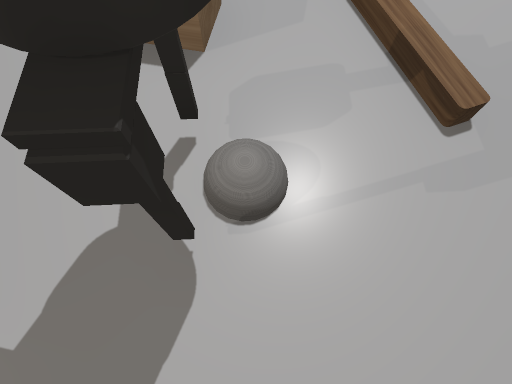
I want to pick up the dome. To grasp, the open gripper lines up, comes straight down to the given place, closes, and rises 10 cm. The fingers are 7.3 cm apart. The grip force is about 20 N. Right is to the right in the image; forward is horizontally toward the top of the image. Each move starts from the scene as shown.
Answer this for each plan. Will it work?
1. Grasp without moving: No
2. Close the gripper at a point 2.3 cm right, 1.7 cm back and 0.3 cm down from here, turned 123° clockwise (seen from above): No
